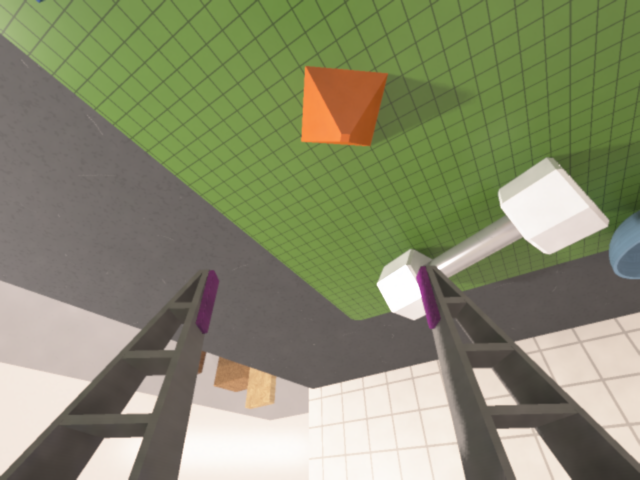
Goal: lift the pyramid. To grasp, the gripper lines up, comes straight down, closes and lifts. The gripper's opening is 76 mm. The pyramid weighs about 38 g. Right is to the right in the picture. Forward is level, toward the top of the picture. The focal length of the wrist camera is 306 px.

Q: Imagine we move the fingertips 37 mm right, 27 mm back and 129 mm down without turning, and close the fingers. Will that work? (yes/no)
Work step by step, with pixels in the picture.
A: Open fingertips: (313, 147) and (418, 145)
Their height above the table: 22 mm
Way in: clear.
The fingers overlap it by 2 mm from their tips.
They only catch its edge, so the first finger pushes it aside.
Answer: no
